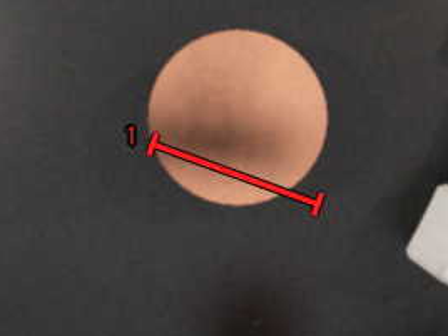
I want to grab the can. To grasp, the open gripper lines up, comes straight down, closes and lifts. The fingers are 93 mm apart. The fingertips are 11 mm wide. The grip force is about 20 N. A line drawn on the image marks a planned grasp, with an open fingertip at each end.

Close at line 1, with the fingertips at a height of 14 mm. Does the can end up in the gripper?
No.
